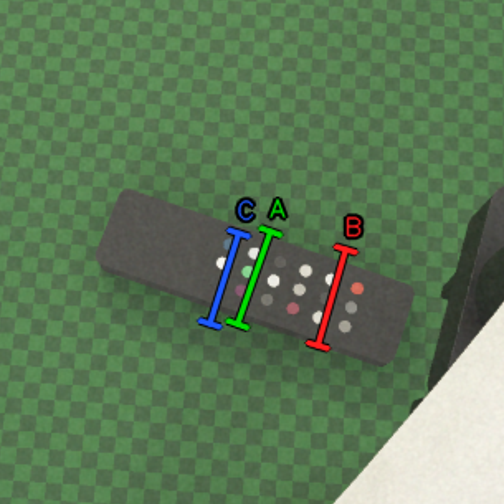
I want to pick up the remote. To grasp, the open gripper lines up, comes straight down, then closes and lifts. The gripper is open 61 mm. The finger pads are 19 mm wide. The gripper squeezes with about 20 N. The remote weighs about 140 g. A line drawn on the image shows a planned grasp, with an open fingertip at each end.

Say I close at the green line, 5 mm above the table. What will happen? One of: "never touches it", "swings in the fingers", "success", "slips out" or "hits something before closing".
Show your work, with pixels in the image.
Open fingertips: [237, 324] and [270, 231]
Way in: clear.
The fingers overlap it by 15 mm from their tips.
Width at the pads: 49 mm
Once gripped, the pads press on it head-on.
Weight: about 140 g
Center of mass: [254, 277], 1 mm horizontally from the middle of where it's gripped
The pads can hold that.
Answer: success
